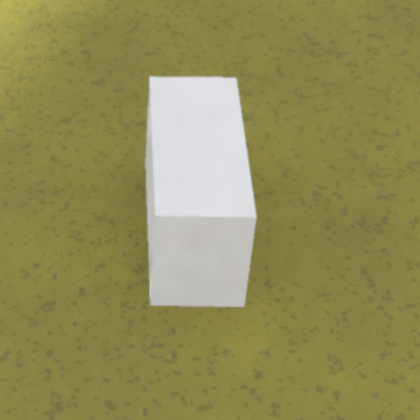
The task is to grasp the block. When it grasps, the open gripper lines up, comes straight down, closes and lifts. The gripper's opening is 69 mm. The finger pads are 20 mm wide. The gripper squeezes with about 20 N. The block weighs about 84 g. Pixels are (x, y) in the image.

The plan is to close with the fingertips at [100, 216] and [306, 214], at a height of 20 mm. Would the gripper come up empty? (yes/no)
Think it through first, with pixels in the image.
Way in: clear.
The fingers overlap it by 19 mm from their tips.
Width at the pads: 31 mm
Once gripped, the pads press on it head-on.
Weight: about 84 g
Center of mass: [194, 187], 15 mm horizontally from the middle of where it's gripped
The pads can hold that.
Answer: no
